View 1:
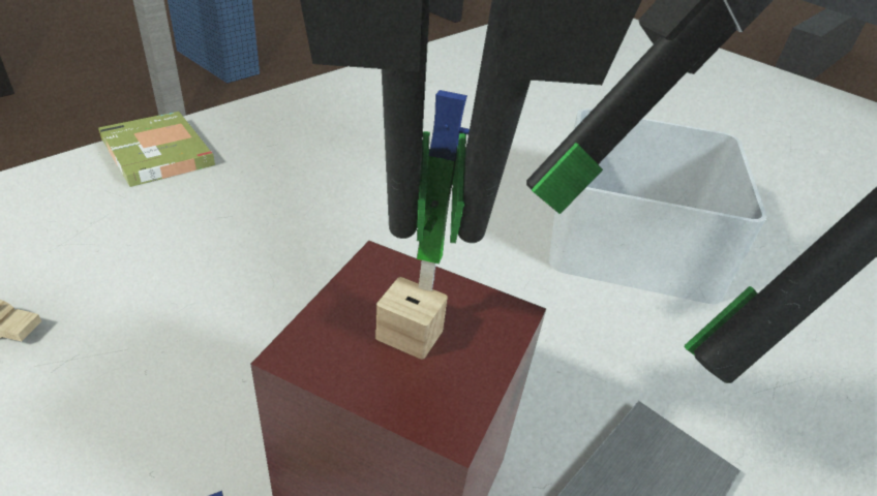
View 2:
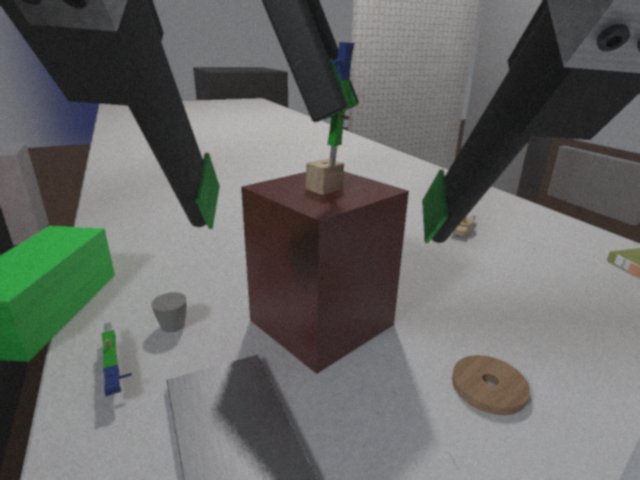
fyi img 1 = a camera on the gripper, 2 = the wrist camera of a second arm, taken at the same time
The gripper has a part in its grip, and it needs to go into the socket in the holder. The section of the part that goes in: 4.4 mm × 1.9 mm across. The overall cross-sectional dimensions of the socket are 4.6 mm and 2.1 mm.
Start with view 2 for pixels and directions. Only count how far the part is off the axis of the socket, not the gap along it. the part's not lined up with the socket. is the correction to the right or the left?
to the left

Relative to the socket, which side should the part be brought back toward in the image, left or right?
Left

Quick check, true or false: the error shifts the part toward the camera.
True

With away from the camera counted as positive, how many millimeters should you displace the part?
6 mm

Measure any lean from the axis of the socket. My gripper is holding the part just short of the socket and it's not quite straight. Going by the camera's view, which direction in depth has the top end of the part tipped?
Toward the camera

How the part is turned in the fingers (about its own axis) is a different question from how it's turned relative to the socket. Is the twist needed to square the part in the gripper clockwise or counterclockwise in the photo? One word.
counterclockwise

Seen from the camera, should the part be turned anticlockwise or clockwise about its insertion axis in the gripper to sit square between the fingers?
Anticlockwise

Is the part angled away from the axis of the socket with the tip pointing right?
no

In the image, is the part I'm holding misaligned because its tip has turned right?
No
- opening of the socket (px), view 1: [412, 300]
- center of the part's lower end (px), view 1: [425, 288]
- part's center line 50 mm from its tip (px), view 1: [444, 147]
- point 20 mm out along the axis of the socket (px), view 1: [416, 252]
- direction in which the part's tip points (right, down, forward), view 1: [-0.12, 0.83, 0.55]
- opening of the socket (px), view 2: [325, 163]
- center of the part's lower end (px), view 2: [331, 165]
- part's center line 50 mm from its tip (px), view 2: [343, 74]
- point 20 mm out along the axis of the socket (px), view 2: [325, 128]
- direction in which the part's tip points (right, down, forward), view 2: [-0.10, 0.87, 0.48]
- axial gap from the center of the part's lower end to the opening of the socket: 0 mm
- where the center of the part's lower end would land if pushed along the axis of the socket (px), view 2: [331, 165]
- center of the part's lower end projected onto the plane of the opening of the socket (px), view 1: [425, 288]

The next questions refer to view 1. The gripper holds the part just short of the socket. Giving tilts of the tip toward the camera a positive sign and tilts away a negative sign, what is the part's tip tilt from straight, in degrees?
+6°
